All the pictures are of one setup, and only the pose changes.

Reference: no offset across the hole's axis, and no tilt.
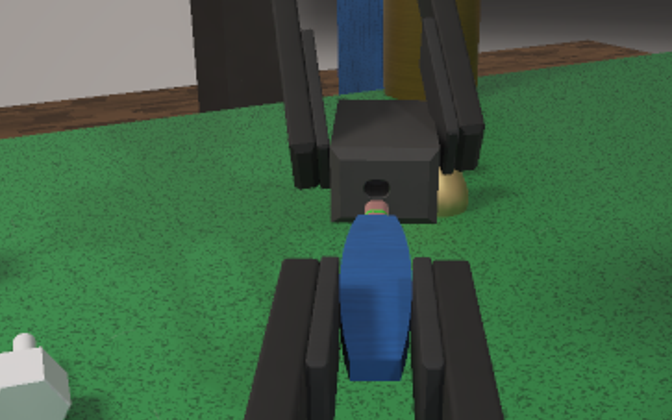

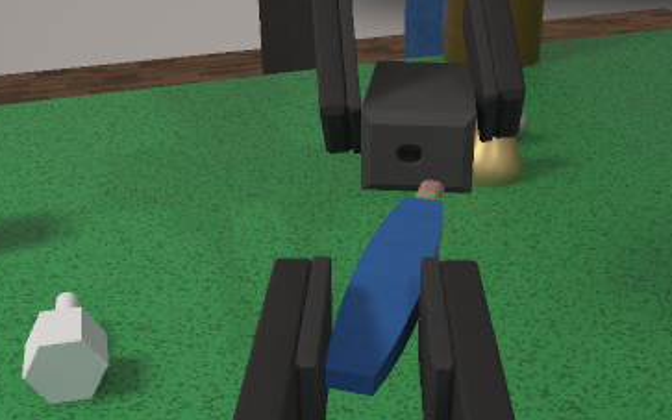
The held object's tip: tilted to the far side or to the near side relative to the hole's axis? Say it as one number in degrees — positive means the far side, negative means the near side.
-5
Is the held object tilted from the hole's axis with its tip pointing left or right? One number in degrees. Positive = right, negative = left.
9
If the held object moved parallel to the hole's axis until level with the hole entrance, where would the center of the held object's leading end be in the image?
(433,173)
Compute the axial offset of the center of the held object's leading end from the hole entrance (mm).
6.6 mm

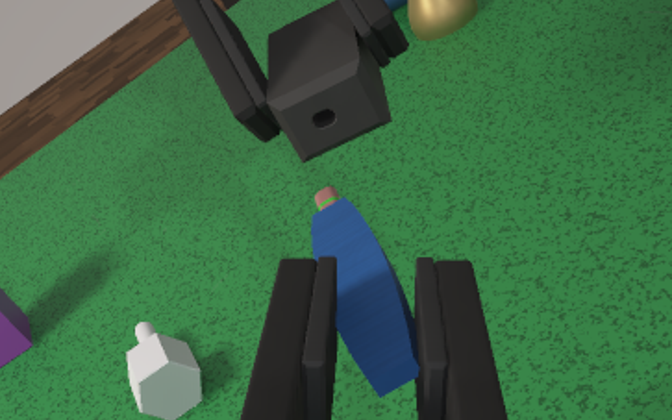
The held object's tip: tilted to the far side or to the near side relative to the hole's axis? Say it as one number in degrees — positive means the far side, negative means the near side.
7
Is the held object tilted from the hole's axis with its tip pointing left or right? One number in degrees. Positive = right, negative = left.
-7
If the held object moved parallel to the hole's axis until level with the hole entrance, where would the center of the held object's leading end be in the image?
(319,124)
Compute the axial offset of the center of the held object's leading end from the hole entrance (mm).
25.7 mm
